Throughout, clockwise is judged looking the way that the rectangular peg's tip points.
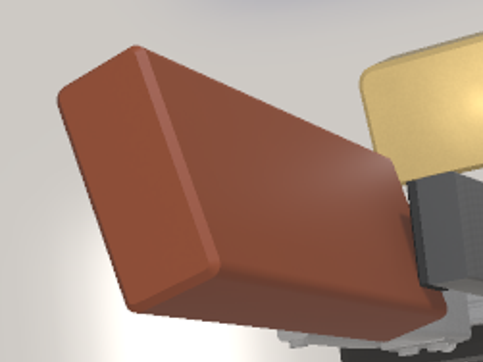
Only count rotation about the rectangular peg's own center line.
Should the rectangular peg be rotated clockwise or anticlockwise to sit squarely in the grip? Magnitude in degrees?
13.5° anticlockwise
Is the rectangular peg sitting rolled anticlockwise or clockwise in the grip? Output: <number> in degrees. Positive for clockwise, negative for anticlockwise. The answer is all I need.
+13.5
